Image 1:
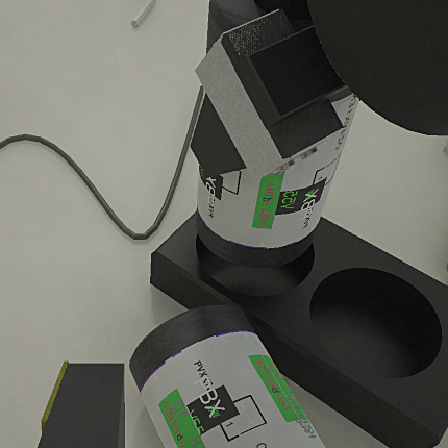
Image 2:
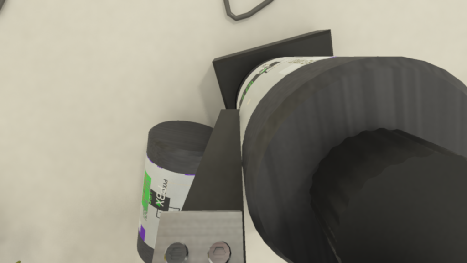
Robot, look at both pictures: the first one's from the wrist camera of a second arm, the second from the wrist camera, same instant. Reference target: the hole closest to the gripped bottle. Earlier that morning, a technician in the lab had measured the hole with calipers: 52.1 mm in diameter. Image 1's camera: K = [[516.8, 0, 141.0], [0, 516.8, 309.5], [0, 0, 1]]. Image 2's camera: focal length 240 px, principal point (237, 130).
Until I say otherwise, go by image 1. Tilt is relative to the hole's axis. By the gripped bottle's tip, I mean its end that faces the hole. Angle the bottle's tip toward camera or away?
away
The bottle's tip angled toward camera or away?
toward
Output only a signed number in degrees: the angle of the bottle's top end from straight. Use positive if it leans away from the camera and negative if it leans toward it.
2
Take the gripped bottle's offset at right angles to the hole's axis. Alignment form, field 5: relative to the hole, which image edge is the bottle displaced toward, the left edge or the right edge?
Left edge
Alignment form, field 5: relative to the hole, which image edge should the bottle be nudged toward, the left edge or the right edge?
Right edge
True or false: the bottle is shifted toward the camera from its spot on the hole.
False
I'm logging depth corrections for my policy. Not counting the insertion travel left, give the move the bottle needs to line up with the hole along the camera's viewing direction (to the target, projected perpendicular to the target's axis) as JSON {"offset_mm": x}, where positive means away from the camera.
{"offset_mm": -1.1}
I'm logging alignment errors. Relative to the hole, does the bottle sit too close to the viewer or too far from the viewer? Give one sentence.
It sits too far from the viewer.
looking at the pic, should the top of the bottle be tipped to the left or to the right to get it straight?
right
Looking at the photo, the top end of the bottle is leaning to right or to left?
left
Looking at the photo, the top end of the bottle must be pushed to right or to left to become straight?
right
